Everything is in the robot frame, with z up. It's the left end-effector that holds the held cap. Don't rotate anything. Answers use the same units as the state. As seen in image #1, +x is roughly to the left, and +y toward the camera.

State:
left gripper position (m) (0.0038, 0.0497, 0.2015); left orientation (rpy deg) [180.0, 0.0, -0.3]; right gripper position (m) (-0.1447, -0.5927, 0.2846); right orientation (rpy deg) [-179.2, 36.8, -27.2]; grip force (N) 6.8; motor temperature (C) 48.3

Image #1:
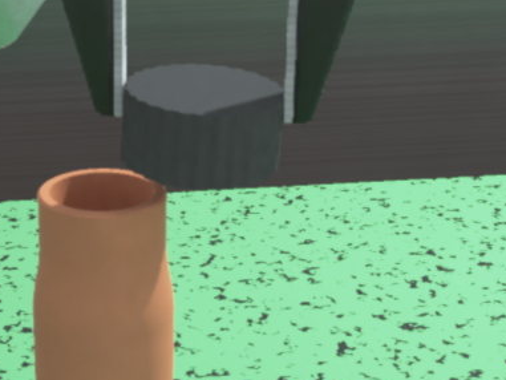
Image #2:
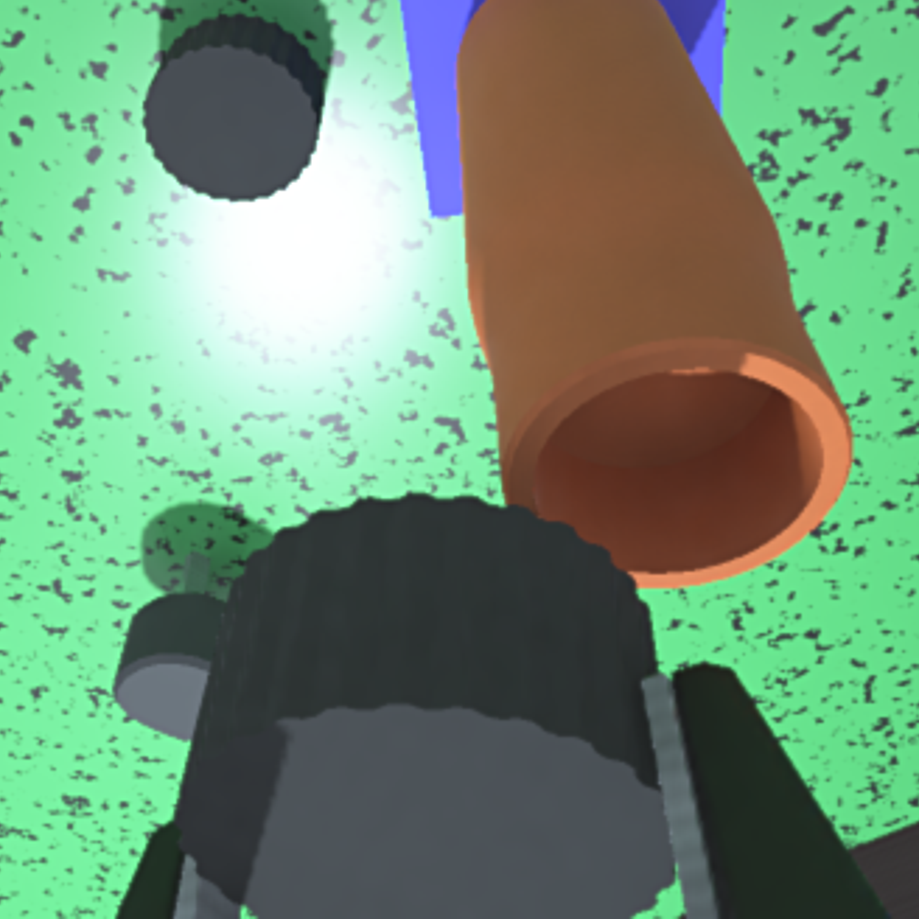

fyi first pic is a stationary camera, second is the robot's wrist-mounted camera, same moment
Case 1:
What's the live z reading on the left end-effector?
0.2015
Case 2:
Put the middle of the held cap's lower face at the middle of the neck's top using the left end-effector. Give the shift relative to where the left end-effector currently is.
(0.0227, -0.0014, -0.0093)
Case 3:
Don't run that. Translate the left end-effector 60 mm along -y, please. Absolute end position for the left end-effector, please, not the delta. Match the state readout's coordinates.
(0.0038, -0.0103, 0.2015)
